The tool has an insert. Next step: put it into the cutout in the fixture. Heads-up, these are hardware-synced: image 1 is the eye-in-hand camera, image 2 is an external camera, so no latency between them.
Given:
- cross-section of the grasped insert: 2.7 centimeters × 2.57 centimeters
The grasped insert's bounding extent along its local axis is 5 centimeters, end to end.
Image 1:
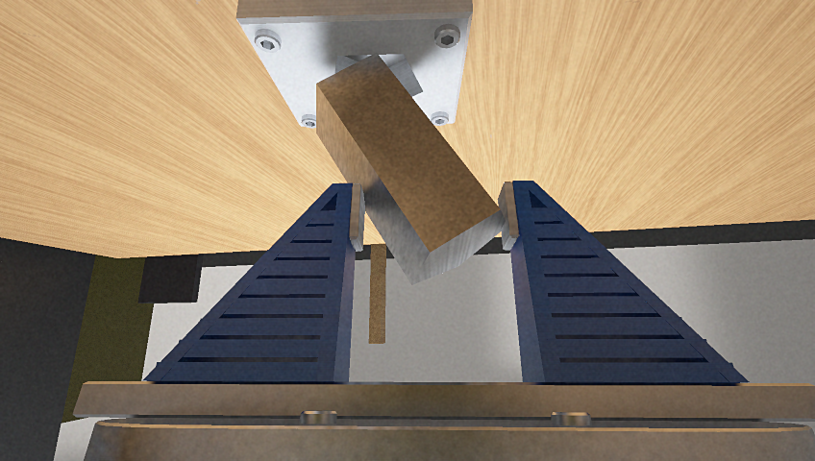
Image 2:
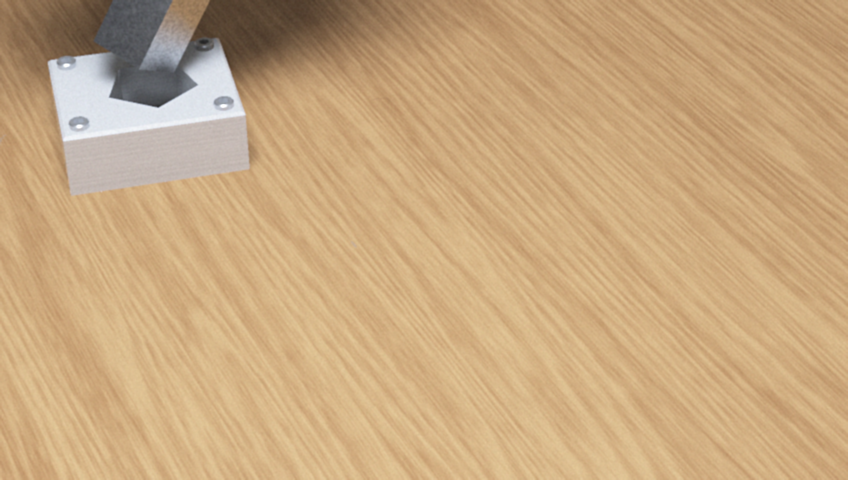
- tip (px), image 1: (355, 100)
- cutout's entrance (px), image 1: (375, 83)
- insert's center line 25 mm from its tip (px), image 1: (403, 167)
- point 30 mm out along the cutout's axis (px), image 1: (373, 180)
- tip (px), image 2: (131, 51)
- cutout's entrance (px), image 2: (151, 84)
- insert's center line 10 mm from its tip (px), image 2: (145, 23)
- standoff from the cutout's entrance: 9.0 mm
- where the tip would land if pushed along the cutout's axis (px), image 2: (134, 77)
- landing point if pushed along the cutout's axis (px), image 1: (357, 71)
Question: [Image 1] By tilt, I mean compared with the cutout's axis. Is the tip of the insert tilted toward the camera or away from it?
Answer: away
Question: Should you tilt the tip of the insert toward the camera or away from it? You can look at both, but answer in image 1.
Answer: toward
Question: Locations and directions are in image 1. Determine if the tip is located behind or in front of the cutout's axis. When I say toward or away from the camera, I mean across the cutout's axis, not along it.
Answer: in front
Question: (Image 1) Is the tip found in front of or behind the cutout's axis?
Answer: in front
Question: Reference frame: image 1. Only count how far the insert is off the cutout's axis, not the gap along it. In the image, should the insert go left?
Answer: No
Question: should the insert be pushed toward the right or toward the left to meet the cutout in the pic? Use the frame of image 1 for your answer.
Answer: toward the right
